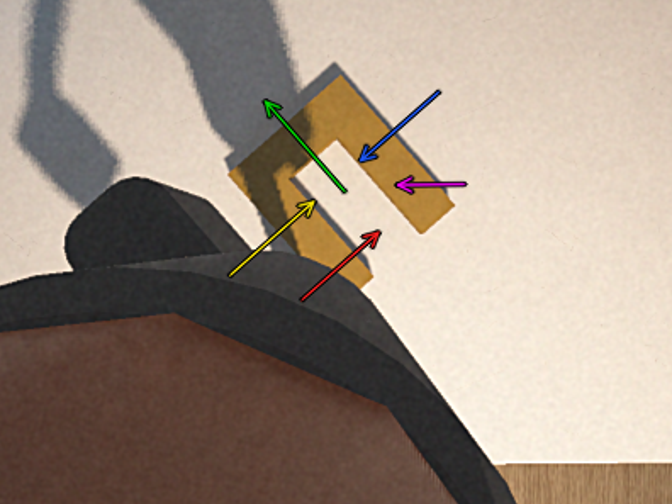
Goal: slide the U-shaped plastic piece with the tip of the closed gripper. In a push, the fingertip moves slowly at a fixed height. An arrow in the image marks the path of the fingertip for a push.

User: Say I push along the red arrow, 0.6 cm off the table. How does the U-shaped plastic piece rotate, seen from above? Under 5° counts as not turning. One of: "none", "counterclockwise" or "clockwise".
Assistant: counterclockwise
